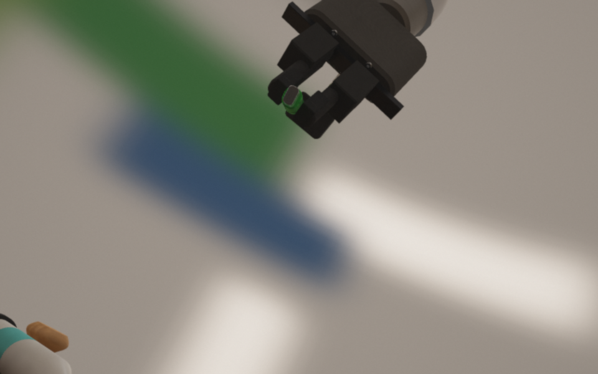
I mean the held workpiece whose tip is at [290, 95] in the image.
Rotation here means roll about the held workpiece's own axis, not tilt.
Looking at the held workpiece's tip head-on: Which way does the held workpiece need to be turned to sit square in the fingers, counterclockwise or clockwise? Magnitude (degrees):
Clockwise, 15.9 degrees
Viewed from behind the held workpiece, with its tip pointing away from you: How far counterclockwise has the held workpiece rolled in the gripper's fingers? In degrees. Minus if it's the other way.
-15.9
